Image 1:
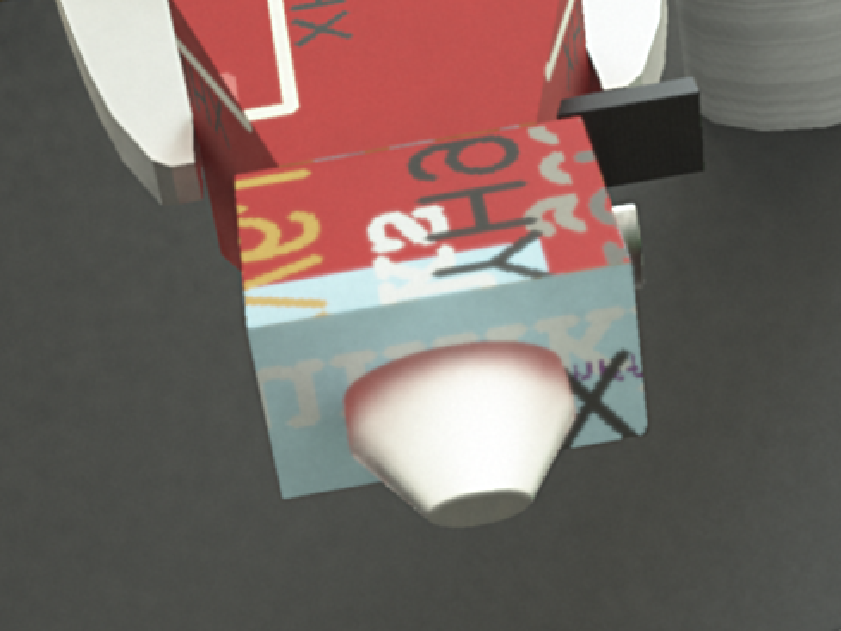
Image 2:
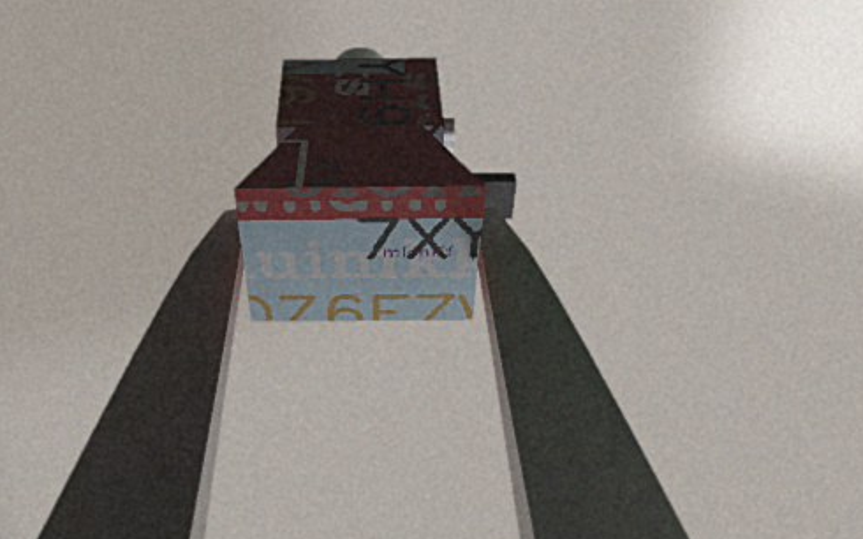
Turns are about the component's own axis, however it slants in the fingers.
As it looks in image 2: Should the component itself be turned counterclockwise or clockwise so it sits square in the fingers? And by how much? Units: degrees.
0 degrees

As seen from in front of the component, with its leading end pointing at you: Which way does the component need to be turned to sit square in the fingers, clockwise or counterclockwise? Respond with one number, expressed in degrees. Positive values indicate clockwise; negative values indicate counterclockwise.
0
